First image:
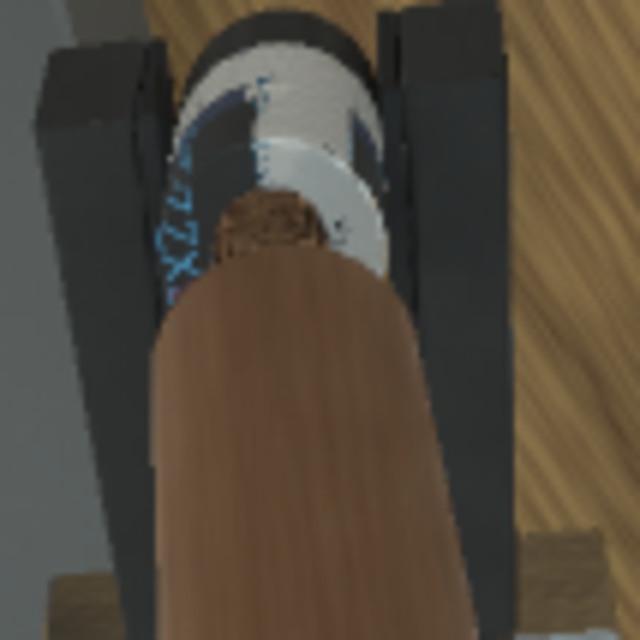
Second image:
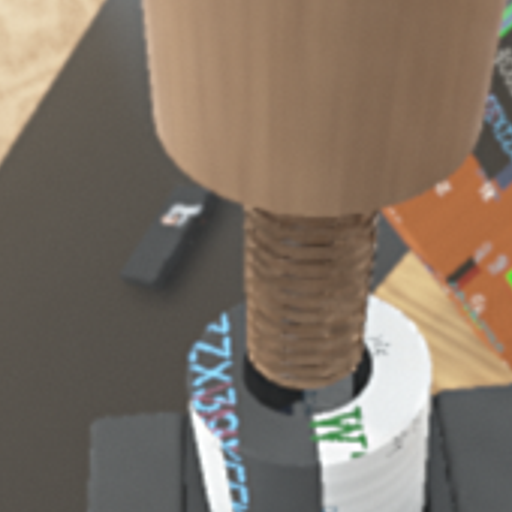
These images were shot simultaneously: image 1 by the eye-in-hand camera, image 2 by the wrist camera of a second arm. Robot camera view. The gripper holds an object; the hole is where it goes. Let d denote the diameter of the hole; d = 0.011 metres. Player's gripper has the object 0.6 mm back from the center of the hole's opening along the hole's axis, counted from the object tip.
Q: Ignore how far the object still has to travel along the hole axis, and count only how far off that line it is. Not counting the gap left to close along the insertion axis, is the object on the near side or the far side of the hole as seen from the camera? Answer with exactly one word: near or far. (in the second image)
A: far
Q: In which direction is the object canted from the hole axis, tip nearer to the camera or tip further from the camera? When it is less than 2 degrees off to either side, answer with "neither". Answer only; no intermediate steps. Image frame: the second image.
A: Further
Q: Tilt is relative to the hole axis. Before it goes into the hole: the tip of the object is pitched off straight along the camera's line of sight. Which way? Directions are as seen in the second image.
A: Away from the lens
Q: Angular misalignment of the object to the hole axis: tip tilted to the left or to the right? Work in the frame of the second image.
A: Left
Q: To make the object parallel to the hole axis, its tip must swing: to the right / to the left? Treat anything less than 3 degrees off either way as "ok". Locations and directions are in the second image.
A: Right
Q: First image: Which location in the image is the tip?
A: (268, 240)
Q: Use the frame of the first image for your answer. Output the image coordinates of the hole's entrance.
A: (271, 258)
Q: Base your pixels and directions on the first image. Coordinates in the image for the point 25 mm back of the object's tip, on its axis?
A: (285, 381)
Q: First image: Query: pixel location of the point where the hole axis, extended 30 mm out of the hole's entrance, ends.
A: (260, 414)
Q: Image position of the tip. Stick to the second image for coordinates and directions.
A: (305, 345)
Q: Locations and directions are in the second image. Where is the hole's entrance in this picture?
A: (307, 366)
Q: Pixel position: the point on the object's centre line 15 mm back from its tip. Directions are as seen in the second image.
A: (312, 208)
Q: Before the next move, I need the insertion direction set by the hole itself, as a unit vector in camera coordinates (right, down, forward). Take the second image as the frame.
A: [0.10, 0.63, 0.77]
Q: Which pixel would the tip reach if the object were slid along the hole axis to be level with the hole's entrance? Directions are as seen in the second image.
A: (305, 350)
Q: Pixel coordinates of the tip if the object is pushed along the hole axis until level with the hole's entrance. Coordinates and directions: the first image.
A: (269, 237)
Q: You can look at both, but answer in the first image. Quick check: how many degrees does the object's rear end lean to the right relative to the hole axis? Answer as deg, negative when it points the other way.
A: 5
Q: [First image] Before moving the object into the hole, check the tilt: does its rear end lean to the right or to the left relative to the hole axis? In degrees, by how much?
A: 5 degrees right
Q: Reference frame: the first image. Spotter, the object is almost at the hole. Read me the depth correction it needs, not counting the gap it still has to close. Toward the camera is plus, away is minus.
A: -1.8 mm
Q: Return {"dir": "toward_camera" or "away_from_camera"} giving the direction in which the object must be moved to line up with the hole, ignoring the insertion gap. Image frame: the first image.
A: {"dir": "away_from_camera"}
